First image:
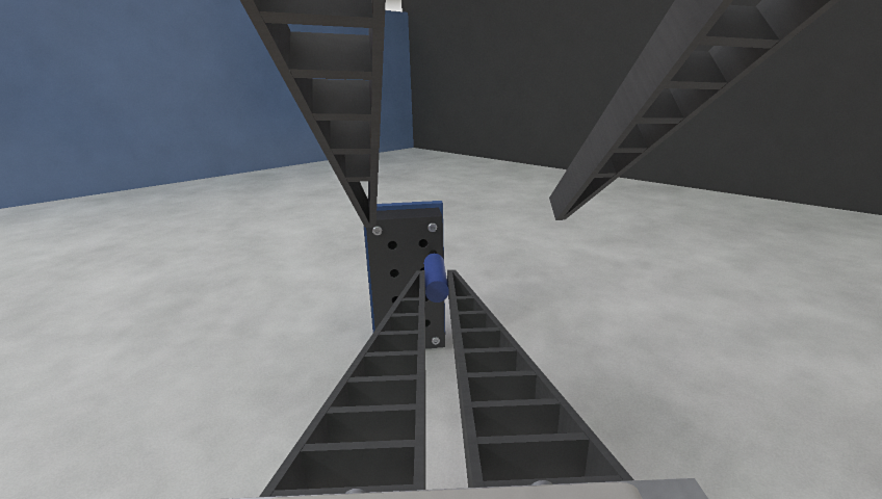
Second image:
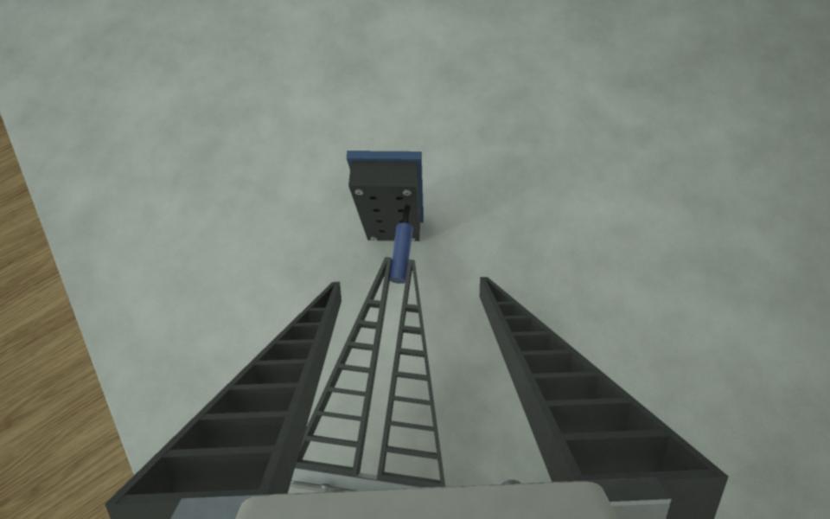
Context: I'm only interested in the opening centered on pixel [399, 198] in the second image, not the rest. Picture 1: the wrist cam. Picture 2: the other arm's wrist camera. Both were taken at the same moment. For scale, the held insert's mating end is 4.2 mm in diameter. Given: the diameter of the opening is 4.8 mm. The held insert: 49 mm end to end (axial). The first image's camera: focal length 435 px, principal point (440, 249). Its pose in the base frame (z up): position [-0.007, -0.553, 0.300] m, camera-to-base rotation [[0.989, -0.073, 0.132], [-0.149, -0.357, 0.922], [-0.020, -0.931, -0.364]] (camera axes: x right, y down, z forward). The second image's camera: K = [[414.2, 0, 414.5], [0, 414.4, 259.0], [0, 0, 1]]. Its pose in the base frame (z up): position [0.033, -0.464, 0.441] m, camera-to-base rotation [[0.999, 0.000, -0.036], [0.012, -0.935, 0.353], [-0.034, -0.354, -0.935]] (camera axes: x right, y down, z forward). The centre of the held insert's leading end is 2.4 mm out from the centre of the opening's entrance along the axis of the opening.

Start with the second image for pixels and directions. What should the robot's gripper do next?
Tilt the held insert's back end 4° right and 2° away from the camera, pivoting on its leading end. Move the held insert 5 mm left and 4 mm towards the camera. Then guide it straight in.
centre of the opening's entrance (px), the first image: (423, 243)
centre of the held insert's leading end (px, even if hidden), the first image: (433, 253)
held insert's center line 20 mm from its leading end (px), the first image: (434, 266)
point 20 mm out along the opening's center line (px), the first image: (426, 257)
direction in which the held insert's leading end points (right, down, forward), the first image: [-0.05, -0.32, 0.95]
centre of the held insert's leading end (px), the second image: (407, 206)
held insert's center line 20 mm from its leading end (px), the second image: (403, 235)
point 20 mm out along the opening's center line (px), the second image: (398, 228)
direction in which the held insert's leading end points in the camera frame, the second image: [0.11, -0.91, 0.39]
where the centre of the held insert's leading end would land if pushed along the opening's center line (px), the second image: (407, 202)
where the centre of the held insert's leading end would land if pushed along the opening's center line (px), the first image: (432, 251)
